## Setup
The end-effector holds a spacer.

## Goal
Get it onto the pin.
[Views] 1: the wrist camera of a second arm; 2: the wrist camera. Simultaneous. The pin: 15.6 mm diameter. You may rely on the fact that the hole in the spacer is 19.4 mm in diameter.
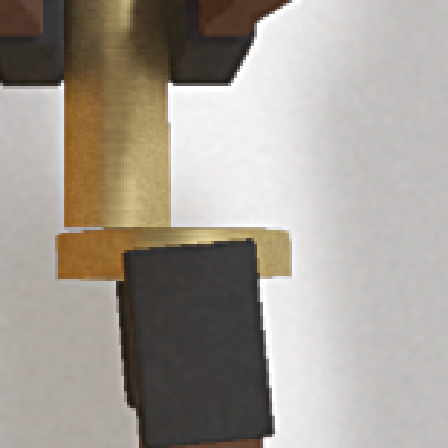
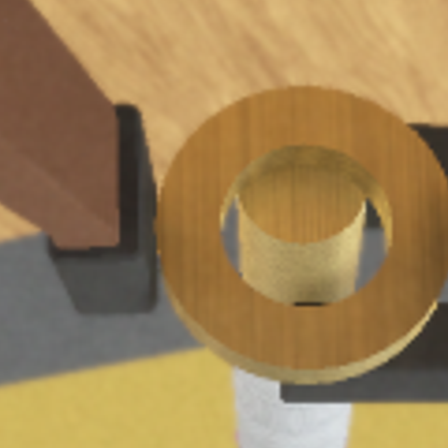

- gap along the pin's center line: 0.8 mm
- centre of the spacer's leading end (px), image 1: (172, 233)
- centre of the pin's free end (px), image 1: (116, 227)
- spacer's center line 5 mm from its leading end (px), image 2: (305, 229)
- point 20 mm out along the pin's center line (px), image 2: (305, 110)
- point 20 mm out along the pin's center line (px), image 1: (117, 365)
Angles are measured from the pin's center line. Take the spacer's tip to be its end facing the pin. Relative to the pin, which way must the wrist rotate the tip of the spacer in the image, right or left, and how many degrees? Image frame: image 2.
Right, 2.2 degrees
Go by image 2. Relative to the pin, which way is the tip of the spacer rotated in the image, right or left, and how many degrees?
Left, 2.2 degrees
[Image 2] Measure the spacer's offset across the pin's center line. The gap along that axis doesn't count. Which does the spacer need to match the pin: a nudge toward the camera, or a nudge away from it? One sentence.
It needs a nudge away from the camera.
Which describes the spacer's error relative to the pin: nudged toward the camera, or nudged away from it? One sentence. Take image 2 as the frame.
It's nudged toward the camera.
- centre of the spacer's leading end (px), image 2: (303, 243)
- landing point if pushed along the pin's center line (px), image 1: (172, 227)
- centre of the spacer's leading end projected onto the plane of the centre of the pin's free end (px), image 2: (302, 246)
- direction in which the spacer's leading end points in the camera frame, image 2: [-0.01, 0.26, 0.97]
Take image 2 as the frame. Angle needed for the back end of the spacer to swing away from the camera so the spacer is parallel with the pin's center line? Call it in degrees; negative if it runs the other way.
+0.6
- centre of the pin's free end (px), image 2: (302, 181)
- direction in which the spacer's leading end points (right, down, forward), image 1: [-0.01, -0.99, 0.12]
